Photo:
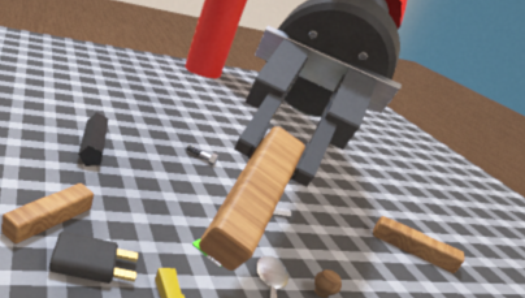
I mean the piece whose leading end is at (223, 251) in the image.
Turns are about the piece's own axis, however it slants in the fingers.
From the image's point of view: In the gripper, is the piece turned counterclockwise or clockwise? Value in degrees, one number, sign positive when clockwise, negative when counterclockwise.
11
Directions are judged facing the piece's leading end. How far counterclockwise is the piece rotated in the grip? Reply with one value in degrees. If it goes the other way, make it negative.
-11
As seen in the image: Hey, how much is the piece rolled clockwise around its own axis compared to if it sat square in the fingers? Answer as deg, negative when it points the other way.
11
